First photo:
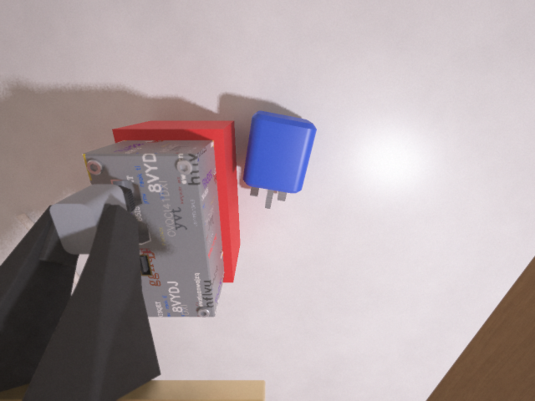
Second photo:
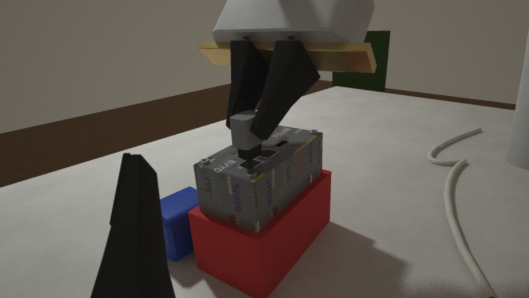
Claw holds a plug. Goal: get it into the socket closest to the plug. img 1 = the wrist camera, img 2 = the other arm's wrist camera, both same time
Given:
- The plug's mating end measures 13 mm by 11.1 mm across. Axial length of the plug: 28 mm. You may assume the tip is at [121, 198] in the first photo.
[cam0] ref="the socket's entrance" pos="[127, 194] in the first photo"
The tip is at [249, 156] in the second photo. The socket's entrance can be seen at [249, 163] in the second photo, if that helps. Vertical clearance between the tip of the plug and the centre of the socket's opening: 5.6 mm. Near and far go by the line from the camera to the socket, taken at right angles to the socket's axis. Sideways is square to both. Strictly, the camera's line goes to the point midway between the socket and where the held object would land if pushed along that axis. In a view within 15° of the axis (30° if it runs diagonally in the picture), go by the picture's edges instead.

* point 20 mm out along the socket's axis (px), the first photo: [101, 213]
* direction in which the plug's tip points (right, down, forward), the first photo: [0.00, -0.39, 0.92]
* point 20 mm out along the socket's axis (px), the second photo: [247, 135]
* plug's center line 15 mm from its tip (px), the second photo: [247, 134]
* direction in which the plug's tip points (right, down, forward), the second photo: [0.05, 0.92, 0.39]
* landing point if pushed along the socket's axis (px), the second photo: [249, 163]
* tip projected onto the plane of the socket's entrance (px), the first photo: [127, 194]
